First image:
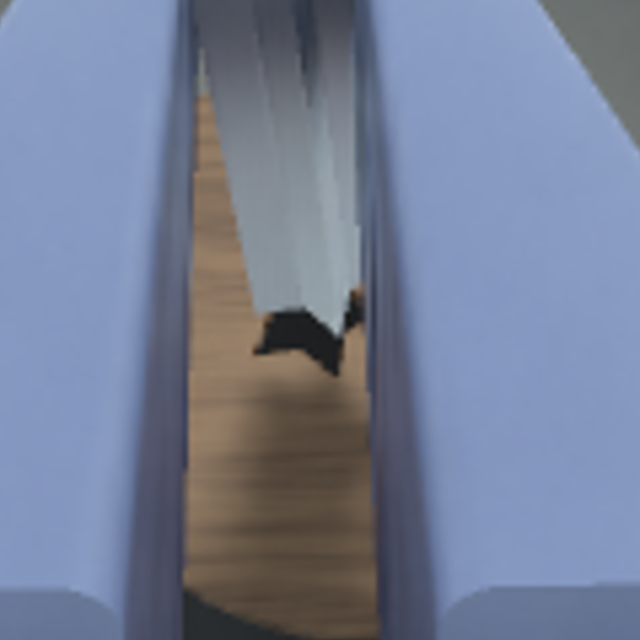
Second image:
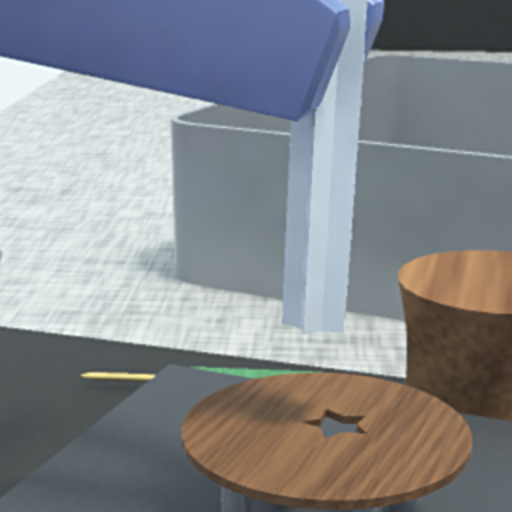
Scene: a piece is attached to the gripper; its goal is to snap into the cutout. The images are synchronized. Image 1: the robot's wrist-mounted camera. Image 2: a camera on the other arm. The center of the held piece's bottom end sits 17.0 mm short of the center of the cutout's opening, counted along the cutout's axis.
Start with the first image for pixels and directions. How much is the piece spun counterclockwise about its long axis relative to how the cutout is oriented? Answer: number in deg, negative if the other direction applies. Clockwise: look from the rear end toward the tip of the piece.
-2
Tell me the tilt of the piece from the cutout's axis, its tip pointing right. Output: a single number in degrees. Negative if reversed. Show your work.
Tip at [315, 269]
30 mm back along its center line: [284, 69]
If it were straight, that would be at [319, 66]
The difference has a component of 34.8 px left
At about 14.92 px/mm, that's 34.8 / 14.92 = 2.3 mm
Its rear end leans asin(2.3 / 30) = 4° that way, so its tip points right
So: +4
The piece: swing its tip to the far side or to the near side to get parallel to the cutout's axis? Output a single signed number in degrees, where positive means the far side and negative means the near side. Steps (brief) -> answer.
If it were straight, the piece would be seen about 25° from end-on
It's seen about 25° from end-on
Its rear end leans 25 - 25 = 0°
So: 0
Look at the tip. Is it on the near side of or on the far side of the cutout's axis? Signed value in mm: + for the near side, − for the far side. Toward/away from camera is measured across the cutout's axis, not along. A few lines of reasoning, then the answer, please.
The first image: tip at [315, 269], cutout at [310, 310]
The second image: tip at [316, 326], cutout at [336, 422]
Let g be the gap along the axis, d the offset away from the first image's camera, and s the offset to the right in the first image
s ≈ 0.3 mm
In the first image it looks 3.0 mm out along the axis: 0.41 g + 0.91 d = 3.0
In the second image it looks 15.9 mm out along the axis: 0.9 g - 0.16 d - 0.4 s = 15.9
Solving: g = 17.0 mm, d = -4.4 mm
So: +4.4
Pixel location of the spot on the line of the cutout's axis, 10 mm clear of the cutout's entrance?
[311, 256]
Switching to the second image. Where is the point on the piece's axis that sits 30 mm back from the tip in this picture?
[327, 137]
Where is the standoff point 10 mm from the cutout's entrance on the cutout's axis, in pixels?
[339, 369]
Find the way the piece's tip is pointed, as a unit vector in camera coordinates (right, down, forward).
[-0.03, 0.91, 0.42]
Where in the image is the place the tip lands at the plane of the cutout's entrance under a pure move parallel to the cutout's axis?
[312, 418]
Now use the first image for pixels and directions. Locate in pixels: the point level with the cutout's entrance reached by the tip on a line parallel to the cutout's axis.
[313, 361]
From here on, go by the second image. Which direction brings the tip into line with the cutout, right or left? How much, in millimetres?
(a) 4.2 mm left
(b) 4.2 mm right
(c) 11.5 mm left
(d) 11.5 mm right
b
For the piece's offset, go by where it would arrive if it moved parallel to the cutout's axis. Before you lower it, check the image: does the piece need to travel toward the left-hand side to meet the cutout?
No
